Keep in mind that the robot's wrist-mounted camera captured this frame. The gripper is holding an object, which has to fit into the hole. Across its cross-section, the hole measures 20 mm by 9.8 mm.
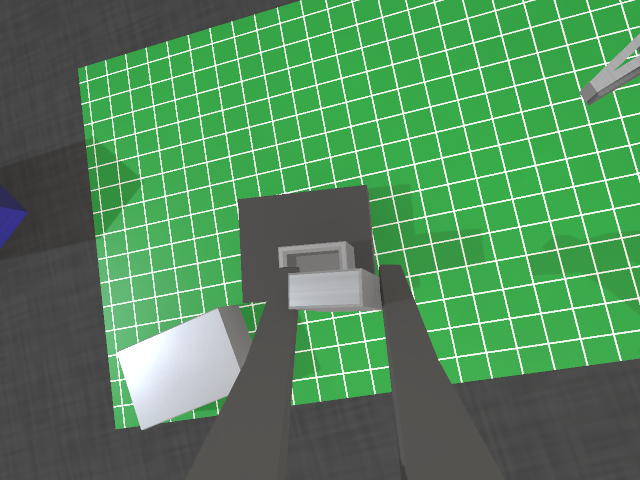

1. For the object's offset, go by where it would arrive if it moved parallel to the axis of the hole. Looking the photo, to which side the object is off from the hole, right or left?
Right
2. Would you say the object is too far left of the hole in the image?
No
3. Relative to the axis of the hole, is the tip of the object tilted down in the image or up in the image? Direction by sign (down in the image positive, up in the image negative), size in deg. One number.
+6
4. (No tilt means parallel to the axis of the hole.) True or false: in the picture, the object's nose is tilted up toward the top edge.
False
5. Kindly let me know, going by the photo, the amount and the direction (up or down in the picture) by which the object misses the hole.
Down, 11 mm
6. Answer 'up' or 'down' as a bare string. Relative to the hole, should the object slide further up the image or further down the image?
up
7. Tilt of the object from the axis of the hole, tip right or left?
right
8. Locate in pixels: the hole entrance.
(312, 265)
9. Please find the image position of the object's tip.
(356, 296)
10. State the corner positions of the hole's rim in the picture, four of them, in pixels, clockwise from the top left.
(285, 254), (338, 249), (340, 276), (287, 280)
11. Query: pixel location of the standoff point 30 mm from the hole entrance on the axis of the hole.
(292, 261)
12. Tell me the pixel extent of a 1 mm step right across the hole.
2.6
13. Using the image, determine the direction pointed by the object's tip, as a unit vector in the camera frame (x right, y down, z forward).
[0.35, 0.19, 0.92]
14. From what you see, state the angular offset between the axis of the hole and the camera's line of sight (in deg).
12
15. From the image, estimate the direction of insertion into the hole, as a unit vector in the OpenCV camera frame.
[0.18, 0.10, 0.98]
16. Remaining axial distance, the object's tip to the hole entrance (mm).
Hard to tell from nearly end-on: probably 15 to 31 mm. A look from the side would help.
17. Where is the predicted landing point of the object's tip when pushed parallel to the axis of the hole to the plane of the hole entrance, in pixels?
(361, 294)
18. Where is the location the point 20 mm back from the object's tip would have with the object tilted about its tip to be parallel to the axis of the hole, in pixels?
(349, 299)
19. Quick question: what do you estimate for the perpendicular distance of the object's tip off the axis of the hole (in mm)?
21
